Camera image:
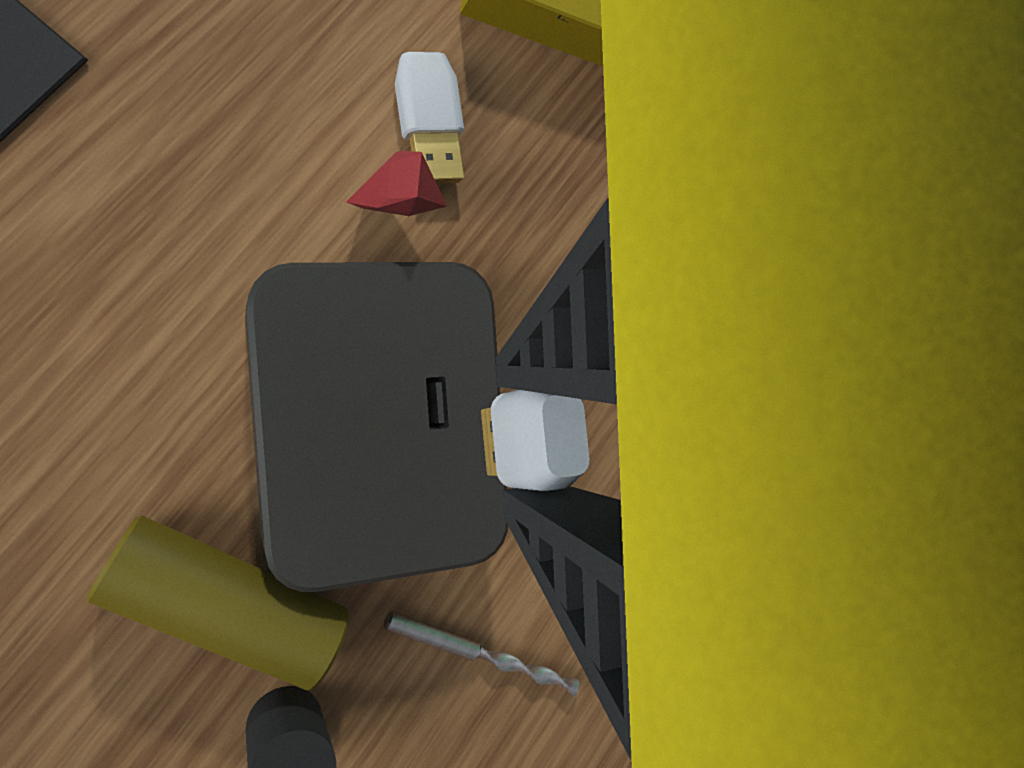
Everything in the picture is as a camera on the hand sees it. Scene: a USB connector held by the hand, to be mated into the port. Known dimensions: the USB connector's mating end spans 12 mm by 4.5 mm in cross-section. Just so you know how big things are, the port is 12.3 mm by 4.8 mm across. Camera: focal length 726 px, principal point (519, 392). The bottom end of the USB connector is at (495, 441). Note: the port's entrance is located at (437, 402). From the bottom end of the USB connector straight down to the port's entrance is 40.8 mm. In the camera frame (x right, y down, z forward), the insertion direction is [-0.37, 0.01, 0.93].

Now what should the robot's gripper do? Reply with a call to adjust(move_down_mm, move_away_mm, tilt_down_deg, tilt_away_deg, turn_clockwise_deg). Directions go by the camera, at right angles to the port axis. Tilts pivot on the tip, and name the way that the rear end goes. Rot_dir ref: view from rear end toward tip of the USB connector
adjust(-6.9, -0.2, 4, 2, 0)
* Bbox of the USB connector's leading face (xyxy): [480, 407, 510, 475]
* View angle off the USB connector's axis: 18°
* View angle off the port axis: 15°
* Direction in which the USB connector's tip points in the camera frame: [-0.35, 0.09, 0.93]
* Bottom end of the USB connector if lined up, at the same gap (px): (497, 403)
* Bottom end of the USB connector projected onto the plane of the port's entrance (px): (435, 432)
